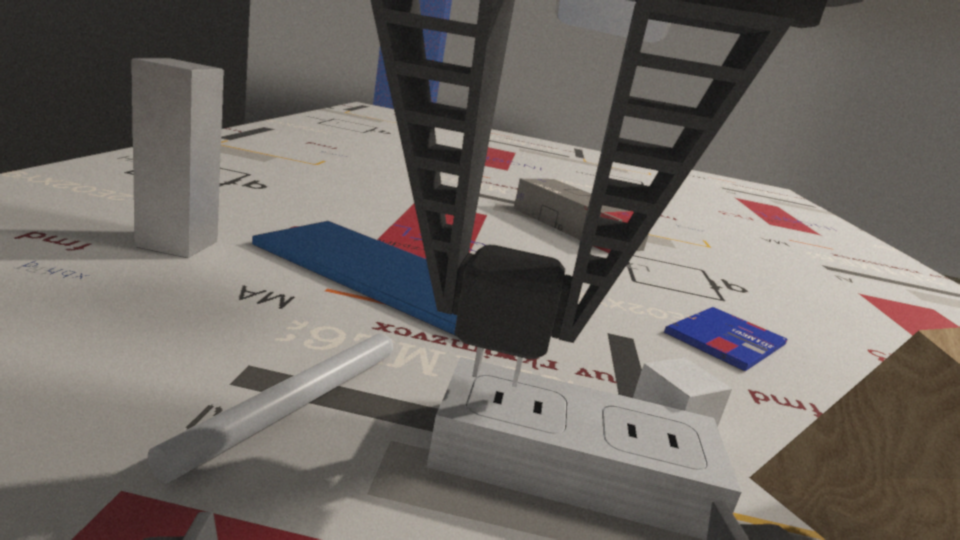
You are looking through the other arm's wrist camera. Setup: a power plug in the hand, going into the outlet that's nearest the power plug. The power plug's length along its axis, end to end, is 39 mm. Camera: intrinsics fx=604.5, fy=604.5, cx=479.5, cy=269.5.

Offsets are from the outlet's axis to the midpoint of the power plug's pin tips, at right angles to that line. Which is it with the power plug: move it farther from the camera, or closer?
Move it closer to the camera, 1.0 mm.
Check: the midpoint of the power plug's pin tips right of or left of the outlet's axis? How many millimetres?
Left, 8.6 mm
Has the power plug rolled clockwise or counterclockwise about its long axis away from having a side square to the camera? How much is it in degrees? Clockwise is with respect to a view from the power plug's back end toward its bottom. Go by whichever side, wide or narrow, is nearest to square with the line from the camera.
Clockwise, 4°
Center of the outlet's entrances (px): (518, 402)
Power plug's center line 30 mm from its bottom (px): (512, 291)
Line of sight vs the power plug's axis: 59°
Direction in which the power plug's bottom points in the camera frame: [-0.16, 0.92, 0.37]
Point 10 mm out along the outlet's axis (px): (524, 375)
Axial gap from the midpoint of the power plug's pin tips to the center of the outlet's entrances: 6.1 mm
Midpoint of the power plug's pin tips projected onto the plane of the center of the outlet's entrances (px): (492, 394)
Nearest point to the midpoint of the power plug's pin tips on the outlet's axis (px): (522, 385)
